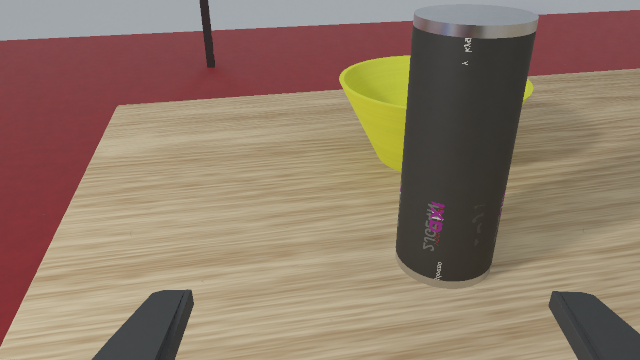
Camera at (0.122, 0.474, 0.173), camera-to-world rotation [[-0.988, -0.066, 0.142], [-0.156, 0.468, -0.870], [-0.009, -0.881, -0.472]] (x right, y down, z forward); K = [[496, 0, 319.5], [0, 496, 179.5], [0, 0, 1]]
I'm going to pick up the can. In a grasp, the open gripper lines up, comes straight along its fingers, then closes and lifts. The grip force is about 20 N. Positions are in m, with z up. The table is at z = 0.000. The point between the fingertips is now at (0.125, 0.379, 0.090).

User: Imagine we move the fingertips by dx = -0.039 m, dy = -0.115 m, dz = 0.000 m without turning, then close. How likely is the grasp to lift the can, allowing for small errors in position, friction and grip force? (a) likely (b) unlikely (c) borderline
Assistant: b
